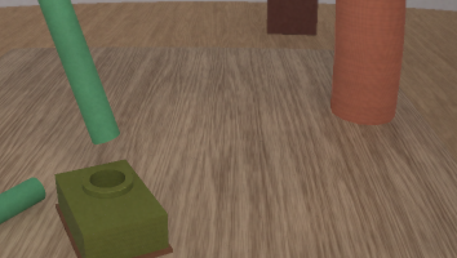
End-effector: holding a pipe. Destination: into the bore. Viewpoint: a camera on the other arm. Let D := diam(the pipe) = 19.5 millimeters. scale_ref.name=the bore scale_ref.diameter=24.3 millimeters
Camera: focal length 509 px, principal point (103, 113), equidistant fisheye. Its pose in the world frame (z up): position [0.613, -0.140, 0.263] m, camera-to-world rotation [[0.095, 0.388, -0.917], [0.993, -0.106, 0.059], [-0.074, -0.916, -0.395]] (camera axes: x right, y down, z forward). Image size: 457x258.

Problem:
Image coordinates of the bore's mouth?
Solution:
(107, 178)

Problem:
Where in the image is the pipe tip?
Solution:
(106, 137)

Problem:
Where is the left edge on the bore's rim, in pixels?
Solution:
(89, 179)

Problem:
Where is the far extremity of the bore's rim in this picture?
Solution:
(106, 169)

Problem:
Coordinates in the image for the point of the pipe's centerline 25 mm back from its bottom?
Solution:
(93, 103)

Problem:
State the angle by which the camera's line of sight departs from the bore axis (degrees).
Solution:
59.4

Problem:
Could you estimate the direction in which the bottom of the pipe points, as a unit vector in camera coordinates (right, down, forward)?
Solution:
[0.34, 0.91, 0.23]

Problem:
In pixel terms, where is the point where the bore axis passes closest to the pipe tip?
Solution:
(104, 142)

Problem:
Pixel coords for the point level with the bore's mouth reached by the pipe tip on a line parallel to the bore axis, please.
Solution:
(109, 173)

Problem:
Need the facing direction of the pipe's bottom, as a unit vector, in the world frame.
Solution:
[0.17, 0.26, -0.95]

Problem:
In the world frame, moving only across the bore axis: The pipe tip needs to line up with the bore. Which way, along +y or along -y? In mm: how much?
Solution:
2 mm -y

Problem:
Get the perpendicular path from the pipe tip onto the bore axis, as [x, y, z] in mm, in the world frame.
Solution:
[6.2, -1.9, 0.0]

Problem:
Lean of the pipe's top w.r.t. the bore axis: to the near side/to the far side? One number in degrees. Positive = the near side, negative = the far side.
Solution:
-9.4

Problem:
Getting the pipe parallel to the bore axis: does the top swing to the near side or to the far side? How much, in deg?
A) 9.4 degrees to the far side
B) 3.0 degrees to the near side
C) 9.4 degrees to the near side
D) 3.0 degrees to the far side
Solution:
C

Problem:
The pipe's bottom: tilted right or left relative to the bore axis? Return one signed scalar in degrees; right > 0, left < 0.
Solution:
15.6

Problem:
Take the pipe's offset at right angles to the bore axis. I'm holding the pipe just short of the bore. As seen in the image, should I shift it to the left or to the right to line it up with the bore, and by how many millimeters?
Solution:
To the left, 1 mm

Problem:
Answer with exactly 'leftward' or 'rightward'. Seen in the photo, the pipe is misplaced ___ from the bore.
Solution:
rightward

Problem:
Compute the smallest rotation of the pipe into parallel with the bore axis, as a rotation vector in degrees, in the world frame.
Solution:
[-15, 10, 0]

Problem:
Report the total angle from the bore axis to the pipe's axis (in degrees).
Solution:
18.1
